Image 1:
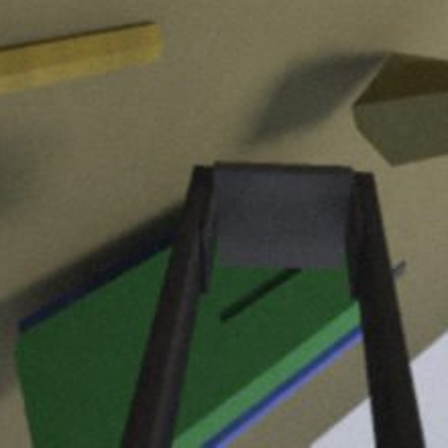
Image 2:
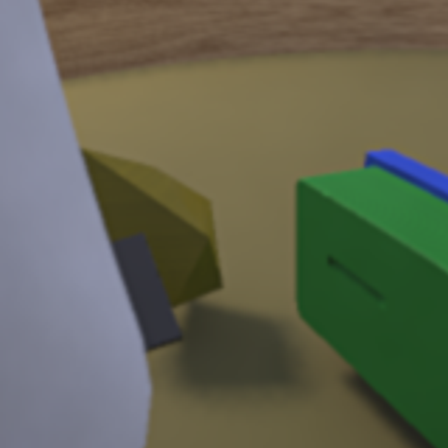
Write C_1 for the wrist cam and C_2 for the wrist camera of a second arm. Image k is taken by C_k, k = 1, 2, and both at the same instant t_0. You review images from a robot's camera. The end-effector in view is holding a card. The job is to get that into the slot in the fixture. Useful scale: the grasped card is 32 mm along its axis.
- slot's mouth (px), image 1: [261, 290]
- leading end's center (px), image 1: [281, 262]
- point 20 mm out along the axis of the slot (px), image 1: [260, 260]
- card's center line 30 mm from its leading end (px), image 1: [282, 175]
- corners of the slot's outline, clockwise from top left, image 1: [217, 313], [296, 260], [302, 269], [222, 324]
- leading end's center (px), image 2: [162, 284]
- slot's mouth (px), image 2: [354, 280]
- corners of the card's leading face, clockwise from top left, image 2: [143, 232], [183, 335], [183, 340], [143, 238]
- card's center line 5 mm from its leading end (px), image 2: [137, 292]
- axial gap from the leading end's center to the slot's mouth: 43.6 mm
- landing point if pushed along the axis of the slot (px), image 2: [357, 238]
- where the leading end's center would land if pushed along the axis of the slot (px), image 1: [279, 330]
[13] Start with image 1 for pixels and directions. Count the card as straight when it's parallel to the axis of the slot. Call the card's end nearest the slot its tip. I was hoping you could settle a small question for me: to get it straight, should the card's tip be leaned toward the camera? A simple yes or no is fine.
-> No
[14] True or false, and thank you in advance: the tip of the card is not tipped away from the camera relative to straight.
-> True
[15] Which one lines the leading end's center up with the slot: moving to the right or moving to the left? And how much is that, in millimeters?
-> left, 4.8 mm
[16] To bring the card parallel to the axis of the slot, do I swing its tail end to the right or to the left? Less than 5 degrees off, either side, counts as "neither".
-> neither
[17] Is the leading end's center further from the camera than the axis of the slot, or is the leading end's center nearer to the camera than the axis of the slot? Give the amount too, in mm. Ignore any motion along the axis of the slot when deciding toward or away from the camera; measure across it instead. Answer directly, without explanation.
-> nearer, 9.4 mm
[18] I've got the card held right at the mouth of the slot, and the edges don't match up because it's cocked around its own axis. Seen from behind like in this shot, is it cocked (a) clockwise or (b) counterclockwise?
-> a
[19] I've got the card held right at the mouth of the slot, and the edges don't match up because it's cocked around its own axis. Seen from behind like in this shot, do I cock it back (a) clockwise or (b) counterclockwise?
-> b
